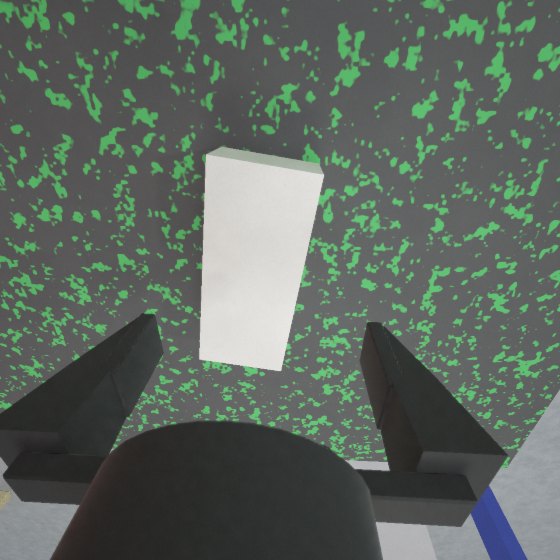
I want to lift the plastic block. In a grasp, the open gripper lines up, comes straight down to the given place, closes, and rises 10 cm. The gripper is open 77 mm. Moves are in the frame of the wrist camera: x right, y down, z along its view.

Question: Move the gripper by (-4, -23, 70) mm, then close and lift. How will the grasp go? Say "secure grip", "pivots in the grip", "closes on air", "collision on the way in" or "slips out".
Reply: secure grip

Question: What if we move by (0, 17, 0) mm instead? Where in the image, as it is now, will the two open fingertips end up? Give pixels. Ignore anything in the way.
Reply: (160, 379) and (362, 388)

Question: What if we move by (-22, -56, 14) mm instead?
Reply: (121, 197) and (301, 202)

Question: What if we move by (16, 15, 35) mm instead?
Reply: (221, 350) and (376, 357)

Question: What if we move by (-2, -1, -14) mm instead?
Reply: (138, 337) and (368, 346)

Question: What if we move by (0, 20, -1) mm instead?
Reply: (158, 386) and (363, 396)

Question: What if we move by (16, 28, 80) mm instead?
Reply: (234, 355) and (353, 360)

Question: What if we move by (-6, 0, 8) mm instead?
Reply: (152, 330) and (341, 337)

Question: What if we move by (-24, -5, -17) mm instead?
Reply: (64, 328) and (301, 338)
